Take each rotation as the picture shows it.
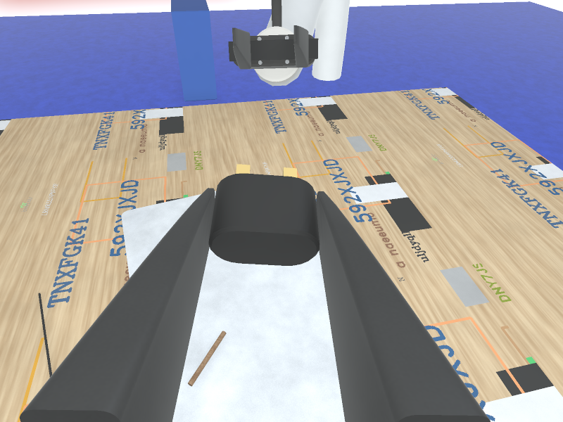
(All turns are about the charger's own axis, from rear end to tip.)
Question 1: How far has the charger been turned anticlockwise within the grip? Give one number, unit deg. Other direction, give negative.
-3
